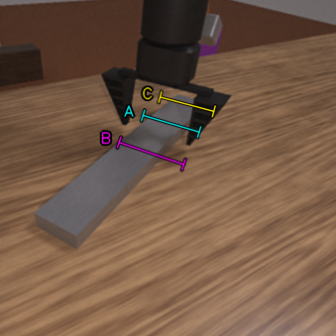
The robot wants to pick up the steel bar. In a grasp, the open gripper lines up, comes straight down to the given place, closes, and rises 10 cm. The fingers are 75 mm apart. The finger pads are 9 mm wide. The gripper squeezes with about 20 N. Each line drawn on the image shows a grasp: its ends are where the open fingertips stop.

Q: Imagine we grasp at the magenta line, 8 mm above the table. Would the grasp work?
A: Yes.
